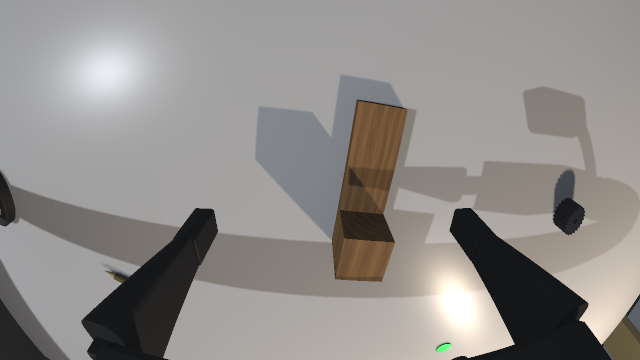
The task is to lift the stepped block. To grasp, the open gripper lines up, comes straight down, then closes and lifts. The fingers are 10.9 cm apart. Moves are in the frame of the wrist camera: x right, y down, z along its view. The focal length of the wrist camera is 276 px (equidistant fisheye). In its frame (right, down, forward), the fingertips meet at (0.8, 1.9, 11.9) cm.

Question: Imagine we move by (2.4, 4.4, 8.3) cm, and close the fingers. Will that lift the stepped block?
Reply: Yes

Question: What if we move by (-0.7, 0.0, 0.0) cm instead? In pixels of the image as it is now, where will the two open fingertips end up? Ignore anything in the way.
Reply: (203, 220) and (438, 220)

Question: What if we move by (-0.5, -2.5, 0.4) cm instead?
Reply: (208, 165) and (438, 166)
